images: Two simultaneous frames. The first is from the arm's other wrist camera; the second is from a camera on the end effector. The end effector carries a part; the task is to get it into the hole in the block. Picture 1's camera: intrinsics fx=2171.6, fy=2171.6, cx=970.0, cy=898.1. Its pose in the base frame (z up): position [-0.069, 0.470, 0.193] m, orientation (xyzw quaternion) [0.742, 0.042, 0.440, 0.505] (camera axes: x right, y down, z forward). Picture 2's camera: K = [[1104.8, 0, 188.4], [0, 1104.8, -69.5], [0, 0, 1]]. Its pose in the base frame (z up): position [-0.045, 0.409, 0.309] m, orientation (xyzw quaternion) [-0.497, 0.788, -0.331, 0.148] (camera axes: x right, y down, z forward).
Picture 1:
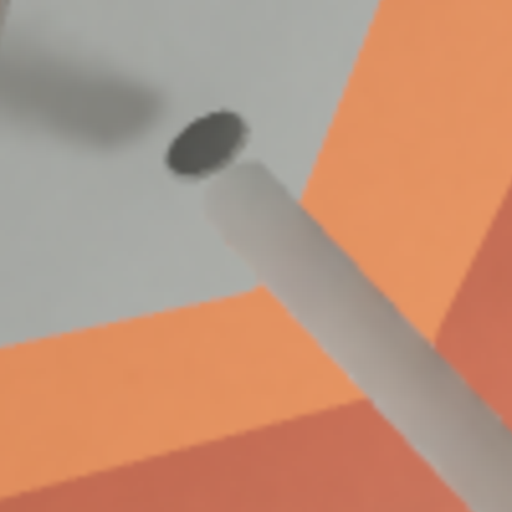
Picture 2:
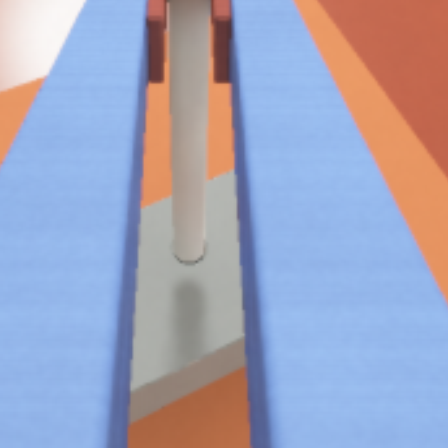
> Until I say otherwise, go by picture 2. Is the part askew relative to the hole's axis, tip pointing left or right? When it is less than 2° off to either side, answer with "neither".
Right

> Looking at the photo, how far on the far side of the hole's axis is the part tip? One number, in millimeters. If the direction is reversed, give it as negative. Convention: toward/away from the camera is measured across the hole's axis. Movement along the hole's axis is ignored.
-3

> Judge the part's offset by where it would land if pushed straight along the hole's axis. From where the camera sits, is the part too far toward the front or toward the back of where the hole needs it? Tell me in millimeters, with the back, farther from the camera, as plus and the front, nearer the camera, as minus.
-3 mm
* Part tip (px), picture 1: [234, 193]
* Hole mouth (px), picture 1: [207, 147]
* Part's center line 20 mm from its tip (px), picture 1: [389, 359]
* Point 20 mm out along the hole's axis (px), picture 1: [344, 325]
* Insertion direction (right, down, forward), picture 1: [-0.61, -0.79, 0.10]
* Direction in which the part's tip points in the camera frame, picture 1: [-0.68, -0.72, 0.14]
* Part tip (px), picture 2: [188, 247]
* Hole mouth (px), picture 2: [189, 247]
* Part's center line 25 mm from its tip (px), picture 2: [188, 188]
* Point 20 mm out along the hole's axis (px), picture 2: [198, 203]
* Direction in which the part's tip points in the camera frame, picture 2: [0.00, 0.67, 0.74]
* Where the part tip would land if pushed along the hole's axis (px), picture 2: [185, 261]
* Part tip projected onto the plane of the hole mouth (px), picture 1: [188, 132]

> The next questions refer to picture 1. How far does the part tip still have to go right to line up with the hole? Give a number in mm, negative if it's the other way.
1
